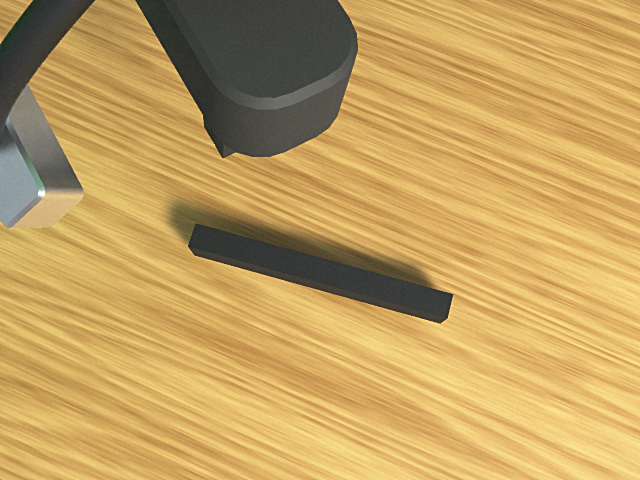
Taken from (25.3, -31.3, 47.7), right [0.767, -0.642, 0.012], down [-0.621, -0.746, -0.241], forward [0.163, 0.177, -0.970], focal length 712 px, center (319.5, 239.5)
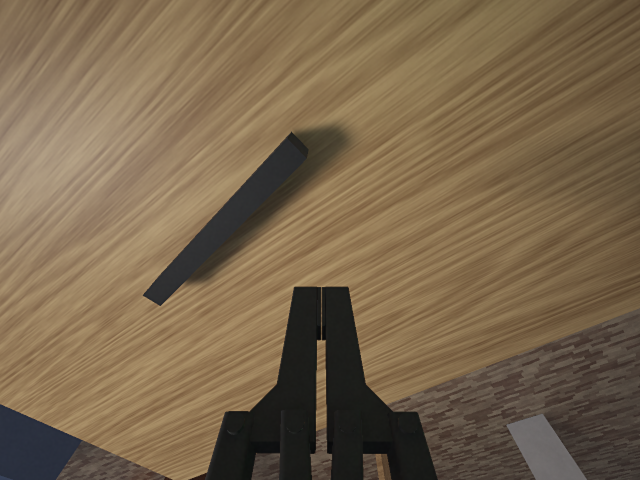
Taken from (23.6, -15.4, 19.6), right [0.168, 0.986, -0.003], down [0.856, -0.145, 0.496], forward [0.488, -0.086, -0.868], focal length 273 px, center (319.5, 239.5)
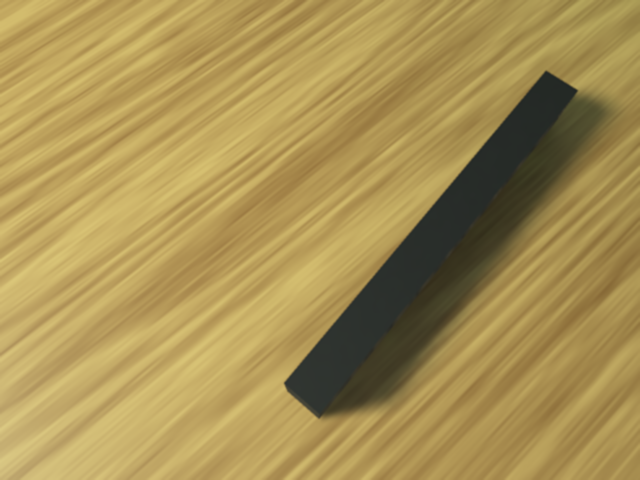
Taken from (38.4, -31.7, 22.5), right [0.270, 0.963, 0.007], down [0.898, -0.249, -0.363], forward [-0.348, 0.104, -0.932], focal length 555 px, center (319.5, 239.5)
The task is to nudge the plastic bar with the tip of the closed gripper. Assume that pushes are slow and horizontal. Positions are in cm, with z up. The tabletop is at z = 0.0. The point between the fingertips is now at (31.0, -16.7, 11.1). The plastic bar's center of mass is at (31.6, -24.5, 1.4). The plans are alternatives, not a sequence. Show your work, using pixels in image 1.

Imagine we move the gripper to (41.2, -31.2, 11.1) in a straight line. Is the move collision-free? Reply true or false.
Path of the gripper's tip: (220, 138) to (538, 219)
Height above the table: 11.1 cm to 11.1 cm
Nothing is in the way.
Answer: true

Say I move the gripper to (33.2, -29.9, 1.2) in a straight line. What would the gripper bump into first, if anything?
Path of the gripper's tip: (220, 138) to (390, 319)
Height above the table: 11.1 cm to 1.2 cm
After 14.1 cm, a finger hits the plastic bar at (375, 294).
Answer: The plastic bar

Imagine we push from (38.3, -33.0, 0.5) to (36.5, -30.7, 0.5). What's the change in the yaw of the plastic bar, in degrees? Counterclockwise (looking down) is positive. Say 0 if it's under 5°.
Center of mass: (319, 274)
Path: (477, 308) to (435, 299)
The line of the push goes through the center of mass.
That leaves almost no lever to turn it.
Answer: 0

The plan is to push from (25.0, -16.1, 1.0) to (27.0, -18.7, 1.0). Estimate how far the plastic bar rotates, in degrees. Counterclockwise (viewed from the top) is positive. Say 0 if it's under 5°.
Center of mass: (319, 274)
Path: (163, 242) to (211, 252)
The line of the push goes through the center of mass.
That leaves almost no lever to turn it.
Answer: 0
